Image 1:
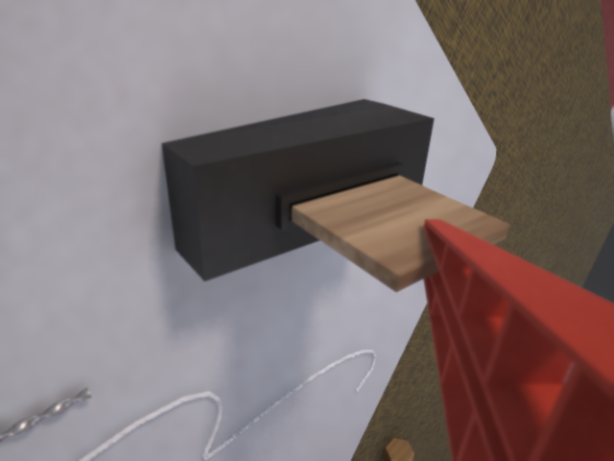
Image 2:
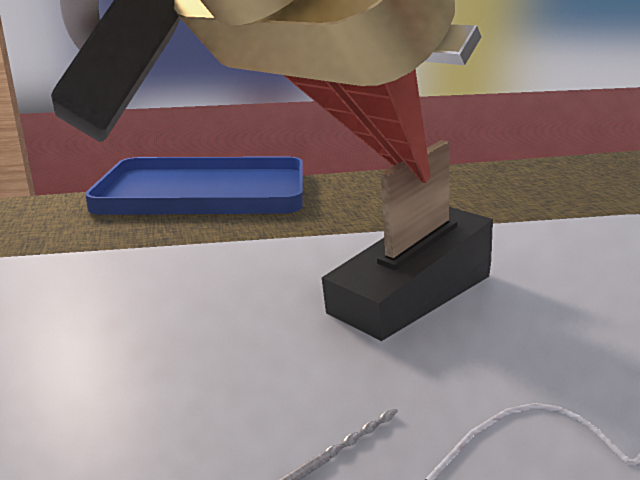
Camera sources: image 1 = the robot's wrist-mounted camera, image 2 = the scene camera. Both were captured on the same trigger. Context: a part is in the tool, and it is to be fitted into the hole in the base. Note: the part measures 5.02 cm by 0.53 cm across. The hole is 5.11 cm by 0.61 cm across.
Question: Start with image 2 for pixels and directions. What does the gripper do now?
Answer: It's lined up and straight, so slide it straight in.
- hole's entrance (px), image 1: (348,195)
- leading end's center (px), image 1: (349,196)
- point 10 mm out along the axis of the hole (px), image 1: (367,205)
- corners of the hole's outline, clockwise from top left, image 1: (289,203), (398,173), (396,187), (289,220)
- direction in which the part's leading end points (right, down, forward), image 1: [-0.60, -0.42, 0.68]
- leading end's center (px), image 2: (418,236)
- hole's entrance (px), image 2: (418,238)
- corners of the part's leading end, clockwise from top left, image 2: (385,255), (441,217), (449,219), (393,258)
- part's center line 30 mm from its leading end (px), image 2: (417,186)
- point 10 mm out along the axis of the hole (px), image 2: (418,222)
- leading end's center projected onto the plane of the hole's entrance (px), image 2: (418,238)
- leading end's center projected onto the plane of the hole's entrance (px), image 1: (347,195)
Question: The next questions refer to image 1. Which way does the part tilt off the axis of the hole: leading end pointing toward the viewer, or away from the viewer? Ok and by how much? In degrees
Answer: 0°
